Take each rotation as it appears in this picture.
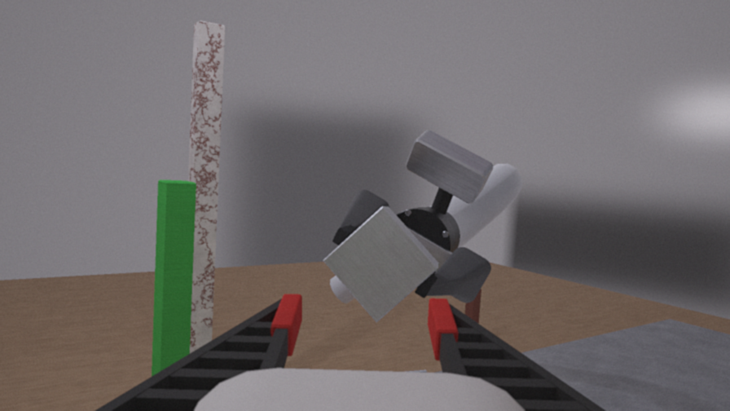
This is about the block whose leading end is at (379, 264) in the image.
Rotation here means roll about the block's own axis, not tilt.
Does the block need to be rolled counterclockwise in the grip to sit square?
Yes
